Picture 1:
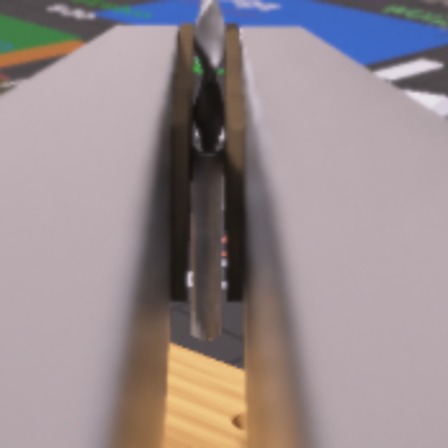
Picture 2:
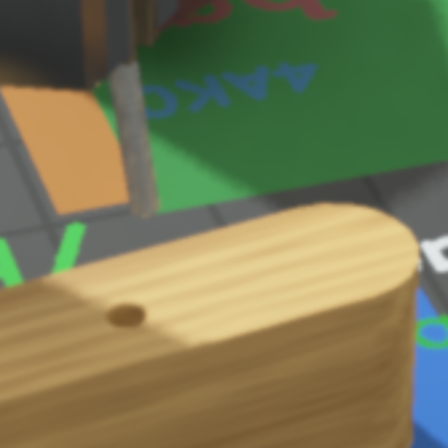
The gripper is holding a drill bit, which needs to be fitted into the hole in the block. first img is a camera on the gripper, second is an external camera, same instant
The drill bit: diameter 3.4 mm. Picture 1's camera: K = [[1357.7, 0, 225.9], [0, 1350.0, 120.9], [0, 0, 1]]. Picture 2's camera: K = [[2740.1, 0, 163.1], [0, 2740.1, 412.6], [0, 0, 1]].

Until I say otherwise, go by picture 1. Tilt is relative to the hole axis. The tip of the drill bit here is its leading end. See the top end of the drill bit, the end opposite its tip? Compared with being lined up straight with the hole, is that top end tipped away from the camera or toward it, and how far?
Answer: Toward the camera, 7 degrees.
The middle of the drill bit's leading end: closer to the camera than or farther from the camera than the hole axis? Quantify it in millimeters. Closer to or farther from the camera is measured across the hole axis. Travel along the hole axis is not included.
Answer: 0 mm
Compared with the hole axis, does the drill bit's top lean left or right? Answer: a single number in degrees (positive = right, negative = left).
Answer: 0
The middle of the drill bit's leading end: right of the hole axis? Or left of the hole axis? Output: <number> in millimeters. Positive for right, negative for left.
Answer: -5
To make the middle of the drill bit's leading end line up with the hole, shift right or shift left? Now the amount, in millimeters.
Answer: right, 5 mm
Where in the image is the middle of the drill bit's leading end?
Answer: [206, 334]
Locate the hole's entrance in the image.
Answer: [252, 420]
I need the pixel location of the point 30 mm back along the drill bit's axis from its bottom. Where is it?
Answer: [208, 90]
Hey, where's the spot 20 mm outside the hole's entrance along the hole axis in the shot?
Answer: [255, 260]
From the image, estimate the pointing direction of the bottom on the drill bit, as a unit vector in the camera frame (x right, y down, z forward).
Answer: [-0.01, 0.91, 0.41]
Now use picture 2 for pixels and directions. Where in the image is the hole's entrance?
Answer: [126, 314]
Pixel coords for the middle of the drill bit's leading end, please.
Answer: [145, 210]
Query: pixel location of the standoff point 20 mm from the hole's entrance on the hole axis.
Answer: [120, 166]
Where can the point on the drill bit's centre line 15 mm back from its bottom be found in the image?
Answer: [126, 93]
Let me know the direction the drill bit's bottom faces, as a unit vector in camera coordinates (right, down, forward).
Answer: [0.13, 0.81, 0.56]
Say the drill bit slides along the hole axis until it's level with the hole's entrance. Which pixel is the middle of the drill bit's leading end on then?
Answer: [148, 289]
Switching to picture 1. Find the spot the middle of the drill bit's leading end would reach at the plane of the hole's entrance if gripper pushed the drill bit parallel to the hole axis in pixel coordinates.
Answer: [205, 420]
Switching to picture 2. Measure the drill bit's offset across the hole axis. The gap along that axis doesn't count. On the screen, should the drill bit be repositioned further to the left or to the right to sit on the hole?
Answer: It should be repositioned further to the left.
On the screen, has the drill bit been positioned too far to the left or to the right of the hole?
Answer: It has been positioned too far to the right.
